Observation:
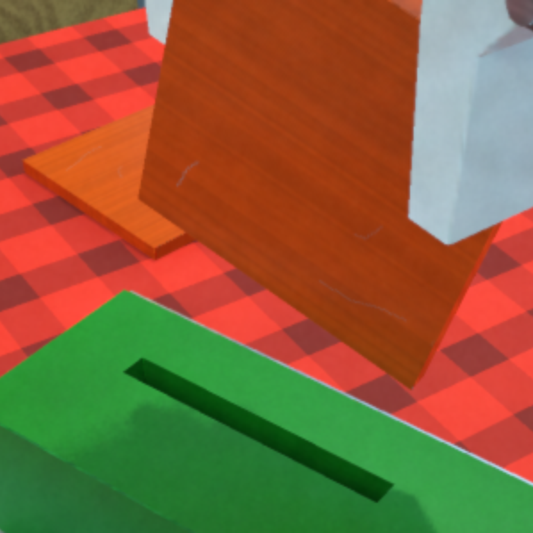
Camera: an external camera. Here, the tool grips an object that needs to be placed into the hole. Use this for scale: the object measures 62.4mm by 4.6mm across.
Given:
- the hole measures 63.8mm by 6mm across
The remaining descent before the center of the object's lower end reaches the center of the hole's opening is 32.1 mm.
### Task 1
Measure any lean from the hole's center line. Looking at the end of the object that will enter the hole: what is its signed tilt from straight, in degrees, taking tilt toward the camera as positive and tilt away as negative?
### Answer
-12°
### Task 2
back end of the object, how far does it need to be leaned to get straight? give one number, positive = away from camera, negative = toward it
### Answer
+12°
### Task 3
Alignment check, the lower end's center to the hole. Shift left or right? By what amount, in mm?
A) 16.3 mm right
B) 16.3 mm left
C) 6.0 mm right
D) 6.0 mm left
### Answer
D
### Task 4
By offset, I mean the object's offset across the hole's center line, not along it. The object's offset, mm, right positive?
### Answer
6.0 mm
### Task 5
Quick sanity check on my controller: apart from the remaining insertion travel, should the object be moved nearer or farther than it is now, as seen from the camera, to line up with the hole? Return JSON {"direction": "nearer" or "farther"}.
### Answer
{"direction": "nearer"}
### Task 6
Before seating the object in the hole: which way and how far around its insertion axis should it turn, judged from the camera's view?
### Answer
clockwise 3°
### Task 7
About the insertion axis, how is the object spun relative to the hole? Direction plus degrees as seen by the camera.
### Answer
CCW 3°
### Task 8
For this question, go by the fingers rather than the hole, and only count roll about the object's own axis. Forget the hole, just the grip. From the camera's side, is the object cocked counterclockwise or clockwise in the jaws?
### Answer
counterclockwise
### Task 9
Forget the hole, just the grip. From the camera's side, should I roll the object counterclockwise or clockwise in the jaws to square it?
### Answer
clockwise
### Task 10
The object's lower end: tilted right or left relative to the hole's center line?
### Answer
left
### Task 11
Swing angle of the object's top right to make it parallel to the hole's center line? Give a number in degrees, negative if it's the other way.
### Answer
-13
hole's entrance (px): [253, 426]
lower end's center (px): [279, 287]
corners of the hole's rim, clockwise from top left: [122, 372], [142, 357], [394, 484], [377, 503]
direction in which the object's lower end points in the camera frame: [-0.29, 0.56, 0.77]
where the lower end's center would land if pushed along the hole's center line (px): [282, 415]
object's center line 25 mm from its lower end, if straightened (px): [275, 168]
